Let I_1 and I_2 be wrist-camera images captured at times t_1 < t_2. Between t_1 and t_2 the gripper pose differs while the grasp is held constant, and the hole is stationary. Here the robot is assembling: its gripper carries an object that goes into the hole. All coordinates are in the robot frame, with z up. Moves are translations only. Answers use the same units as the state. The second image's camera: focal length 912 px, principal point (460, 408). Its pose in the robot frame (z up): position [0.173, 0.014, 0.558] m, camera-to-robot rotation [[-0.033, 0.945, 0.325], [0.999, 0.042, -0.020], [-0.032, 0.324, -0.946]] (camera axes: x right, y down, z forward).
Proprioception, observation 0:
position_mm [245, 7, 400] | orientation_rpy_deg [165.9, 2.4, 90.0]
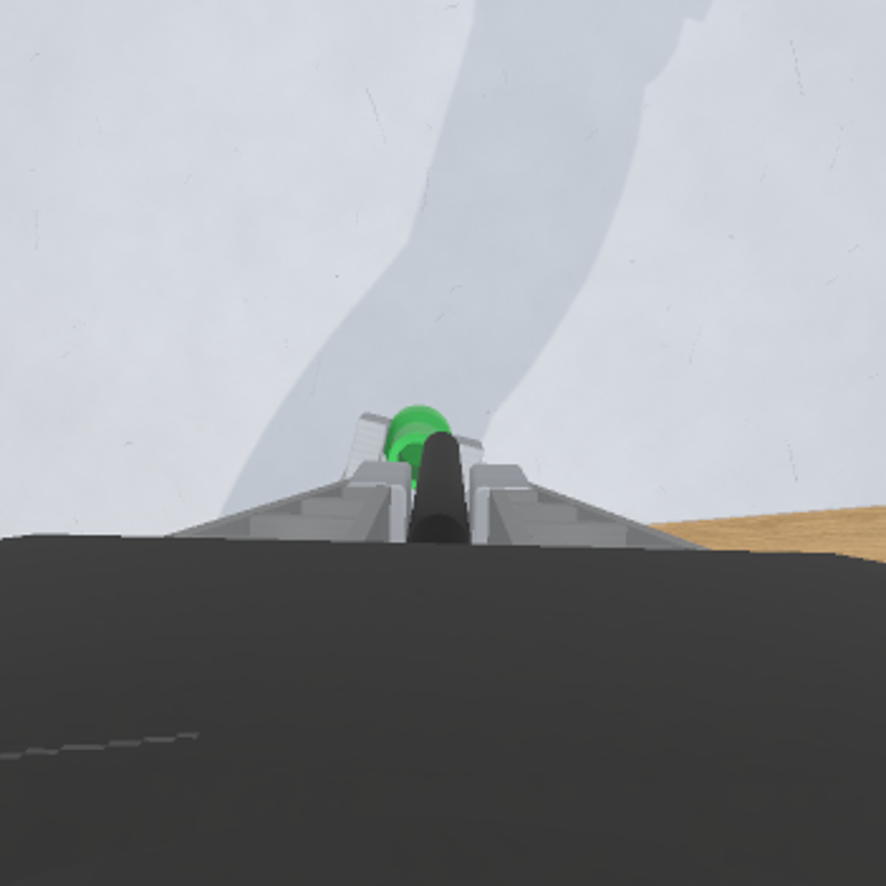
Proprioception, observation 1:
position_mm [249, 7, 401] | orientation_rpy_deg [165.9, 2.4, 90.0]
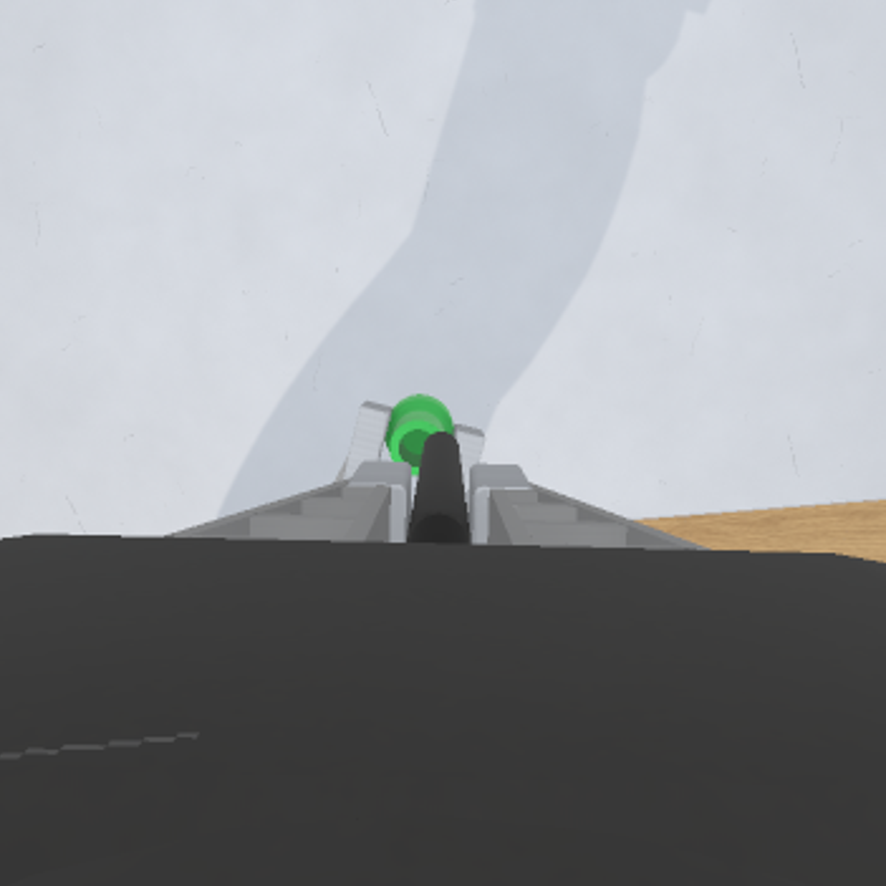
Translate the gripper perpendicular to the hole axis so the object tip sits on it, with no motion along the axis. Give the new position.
[249, 0, 401]
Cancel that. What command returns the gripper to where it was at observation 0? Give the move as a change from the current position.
[-4, 0, -1]
